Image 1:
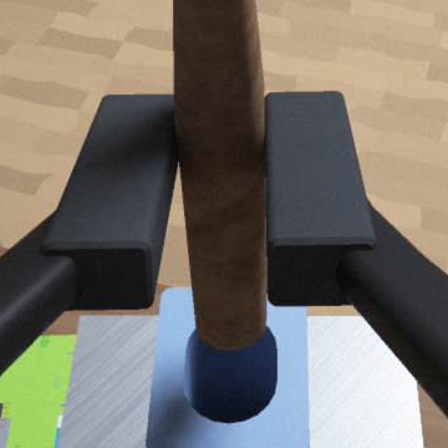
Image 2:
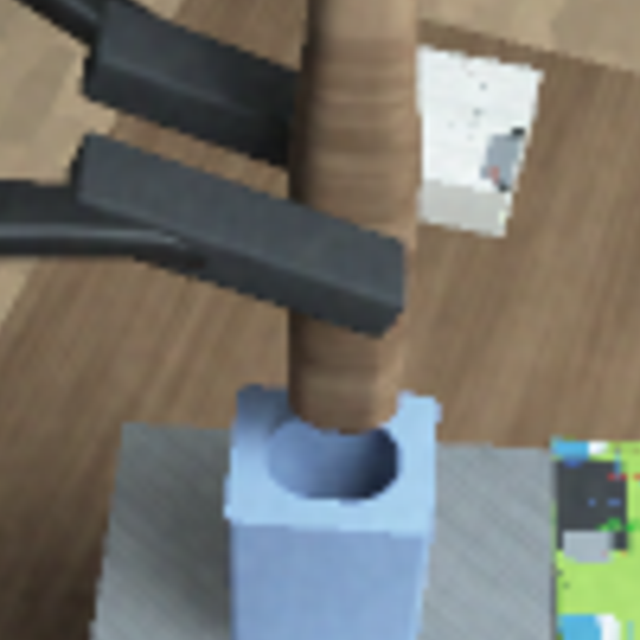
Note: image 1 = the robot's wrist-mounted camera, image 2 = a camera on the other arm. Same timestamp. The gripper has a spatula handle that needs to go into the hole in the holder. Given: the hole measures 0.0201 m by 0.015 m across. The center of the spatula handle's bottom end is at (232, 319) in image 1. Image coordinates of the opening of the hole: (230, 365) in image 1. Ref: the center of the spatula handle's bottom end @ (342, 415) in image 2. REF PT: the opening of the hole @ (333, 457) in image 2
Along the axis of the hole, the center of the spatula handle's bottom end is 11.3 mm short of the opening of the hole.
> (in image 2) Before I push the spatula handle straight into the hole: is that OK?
Yes. It's lined up and straight, so slide it straight in.
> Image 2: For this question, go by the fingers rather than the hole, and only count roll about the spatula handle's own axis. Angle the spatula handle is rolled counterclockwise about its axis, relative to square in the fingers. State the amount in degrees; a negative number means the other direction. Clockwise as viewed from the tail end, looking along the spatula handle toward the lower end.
-1.4
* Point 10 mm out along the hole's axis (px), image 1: (228, 330)
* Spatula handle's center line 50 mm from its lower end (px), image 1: (219, 85)
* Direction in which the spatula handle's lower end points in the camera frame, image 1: [0.00, 0.73, 0.68]
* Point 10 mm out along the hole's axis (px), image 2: (335, 416)
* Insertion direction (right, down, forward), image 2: [-0.03, 0.49, 0.87]
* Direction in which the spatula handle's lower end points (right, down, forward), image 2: [-0.02, 0.49, 0.87]
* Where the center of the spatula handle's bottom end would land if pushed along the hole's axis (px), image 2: (340, 461)
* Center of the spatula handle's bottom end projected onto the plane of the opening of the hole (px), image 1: (234, 359)
